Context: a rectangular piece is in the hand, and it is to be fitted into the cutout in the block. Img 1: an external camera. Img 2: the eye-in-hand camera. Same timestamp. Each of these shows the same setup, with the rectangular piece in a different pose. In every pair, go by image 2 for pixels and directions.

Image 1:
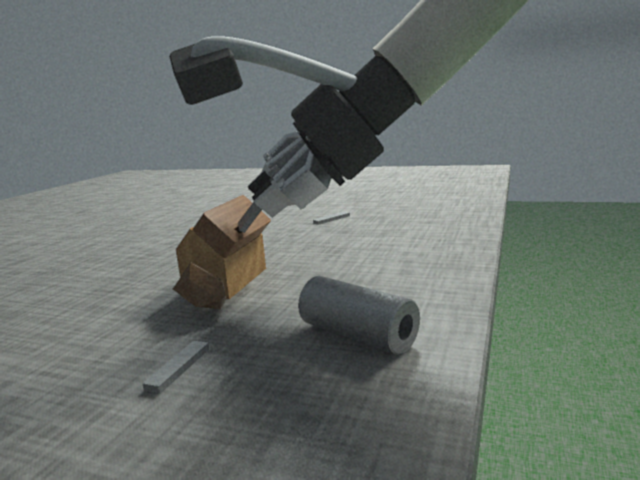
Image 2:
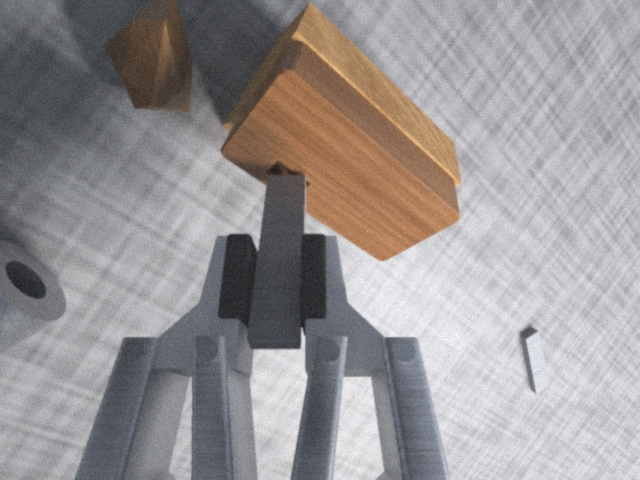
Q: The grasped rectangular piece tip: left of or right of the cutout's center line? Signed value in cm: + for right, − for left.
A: 0.00
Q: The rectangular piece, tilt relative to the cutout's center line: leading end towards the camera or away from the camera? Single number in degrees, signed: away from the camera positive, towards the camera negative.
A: -2
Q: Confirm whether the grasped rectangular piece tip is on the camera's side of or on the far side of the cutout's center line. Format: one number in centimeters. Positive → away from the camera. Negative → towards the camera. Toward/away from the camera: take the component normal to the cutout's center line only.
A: 0.00
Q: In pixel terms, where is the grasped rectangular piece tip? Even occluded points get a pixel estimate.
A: [287, 179]
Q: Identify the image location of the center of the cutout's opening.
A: [287, 177]
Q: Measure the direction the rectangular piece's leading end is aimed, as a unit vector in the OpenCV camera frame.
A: [0.00, -0.80, 0.60]
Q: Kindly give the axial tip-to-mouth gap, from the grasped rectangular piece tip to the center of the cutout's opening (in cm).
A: 0.10 cm

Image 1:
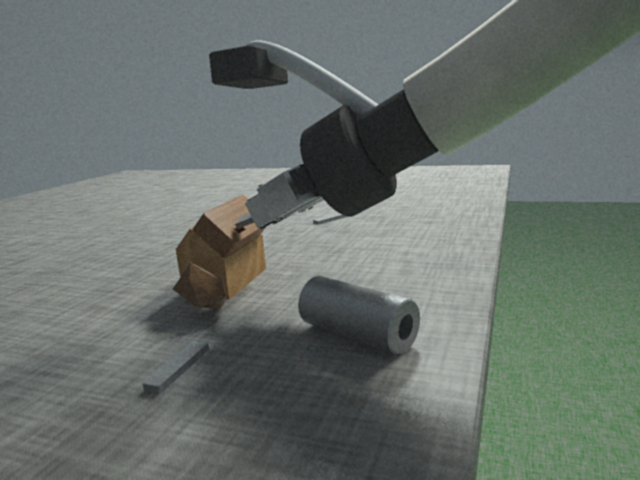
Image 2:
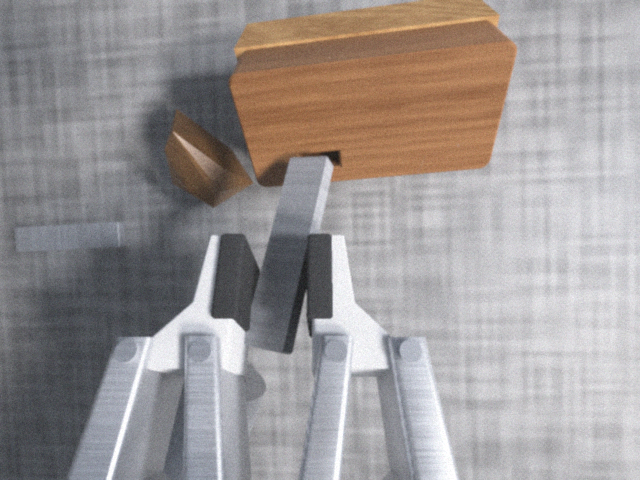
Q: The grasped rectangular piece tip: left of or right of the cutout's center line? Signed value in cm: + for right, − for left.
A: -0.23
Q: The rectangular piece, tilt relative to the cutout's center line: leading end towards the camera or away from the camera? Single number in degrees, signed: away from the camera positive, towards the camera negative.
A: -28
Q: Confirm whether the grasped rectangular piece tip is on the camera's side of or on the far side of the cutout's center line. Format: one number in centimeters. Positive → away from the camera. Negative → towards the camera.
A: -0.34
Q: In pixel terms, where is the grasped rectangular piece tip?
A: [312, 160]
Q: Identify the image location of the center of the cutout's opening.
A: [319, 161]
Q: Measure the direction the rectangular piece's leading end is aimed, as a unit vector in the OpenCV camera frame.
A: [0.20, -0.93, 0.29]
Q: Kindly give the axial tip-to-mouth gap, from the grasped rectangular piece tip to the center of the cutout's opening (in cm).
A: 0.50 cm

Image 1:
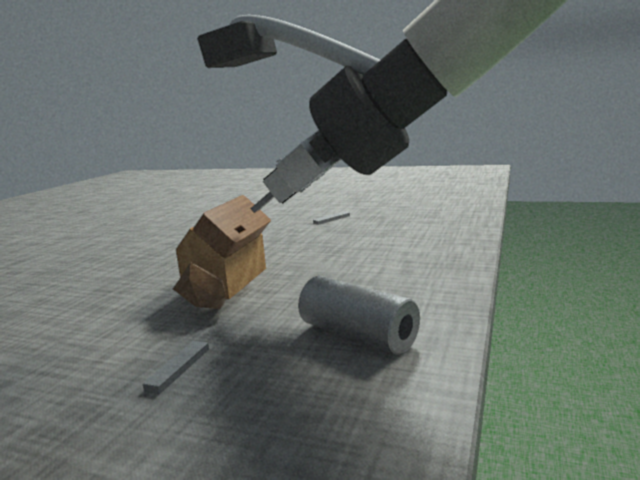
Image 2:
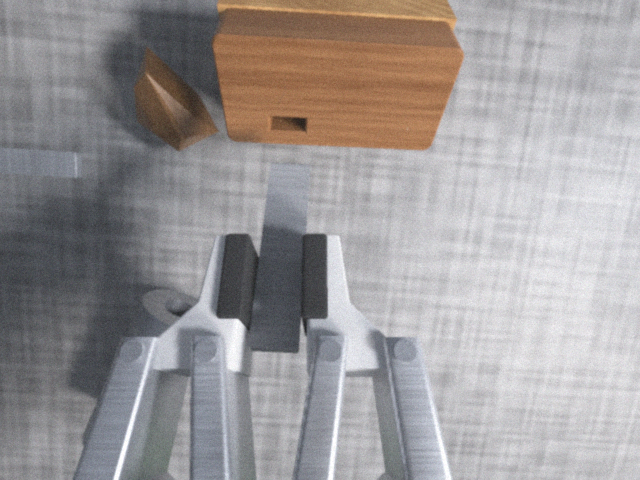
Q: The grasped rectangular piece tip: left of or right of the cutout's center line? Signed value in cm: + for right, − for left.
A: +0.21
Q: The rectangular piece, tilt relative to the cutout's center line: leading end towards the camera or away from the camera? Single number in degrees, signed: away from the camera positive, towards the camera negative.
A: -11
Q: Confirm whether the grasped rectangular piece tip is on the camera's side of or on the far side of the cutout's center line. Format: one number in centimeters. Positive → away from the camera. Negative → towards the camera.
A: -0.09
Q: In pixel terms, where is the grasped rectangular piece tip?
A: [290, 167]
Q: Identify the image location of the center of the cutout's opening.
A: [287, 125]
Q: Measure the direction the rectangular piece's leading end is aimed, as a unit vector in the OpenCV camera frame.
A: [0.04, -0.90, 0.44]
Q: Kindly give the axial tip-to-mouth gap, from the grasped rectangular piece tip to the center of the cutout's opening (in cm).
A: 2.24 cm

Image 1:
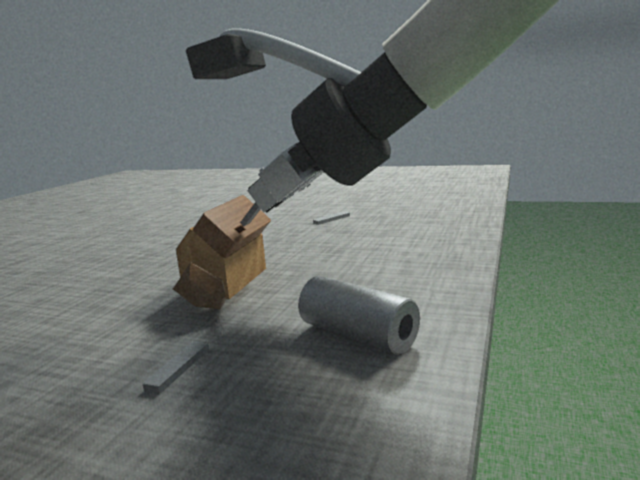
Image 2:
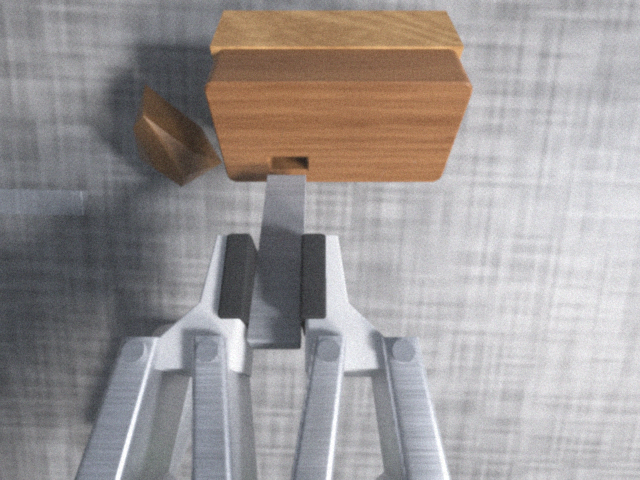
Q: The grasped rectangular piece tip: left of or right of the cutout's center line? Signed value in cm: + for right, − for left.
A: 0.00
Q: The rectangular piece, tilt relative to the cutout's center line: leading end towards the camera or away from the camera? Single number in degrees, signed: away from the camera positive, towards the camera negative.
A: 0
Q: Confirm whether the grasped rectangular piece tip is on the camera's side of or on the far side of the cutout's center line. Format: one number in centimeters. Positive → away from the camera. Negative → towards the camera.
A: 0.00
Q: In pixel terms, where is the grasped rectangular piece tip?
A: [287, 179]
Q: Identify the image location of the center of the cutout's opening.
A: [288, 164]
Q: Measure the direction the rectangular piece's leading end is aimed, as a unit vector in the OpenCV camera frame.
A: [0.00, -0.80, 0.60]
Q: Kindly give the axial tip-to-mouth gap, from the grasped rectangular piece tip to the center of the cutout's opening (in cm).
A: 0.73 cm
